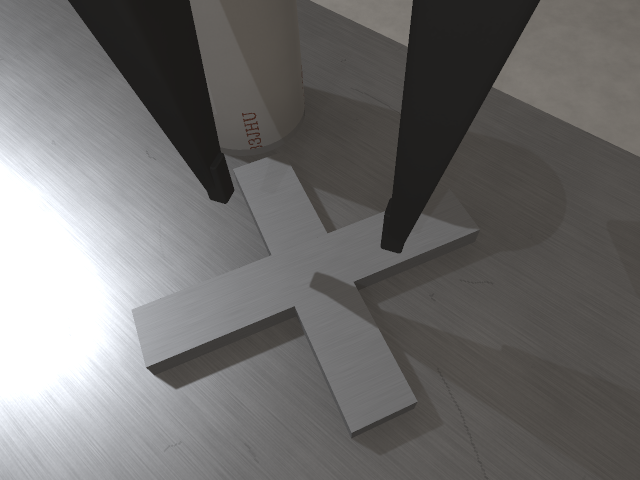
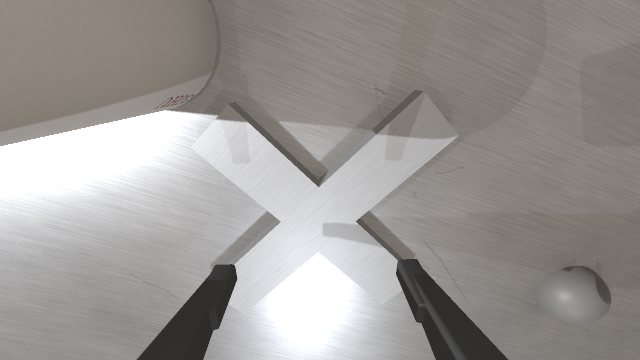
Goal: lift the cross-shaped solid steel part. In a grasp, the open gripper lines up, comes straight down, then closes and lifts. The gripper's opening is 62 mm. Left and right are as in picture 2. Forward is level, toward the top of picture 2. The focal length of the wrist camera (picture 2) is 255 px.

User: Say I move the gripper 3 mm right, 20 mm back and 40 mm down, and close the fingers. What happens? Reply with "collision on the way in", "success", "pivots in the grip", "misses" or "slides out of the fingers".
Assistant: collision on the way in

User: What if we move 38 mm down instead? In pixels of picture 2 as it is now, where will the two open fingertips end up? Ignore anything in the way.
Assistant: (256, 220) and (374, 217)

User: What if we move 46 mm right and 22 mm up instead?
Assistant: (366, 320) and (563, 313)
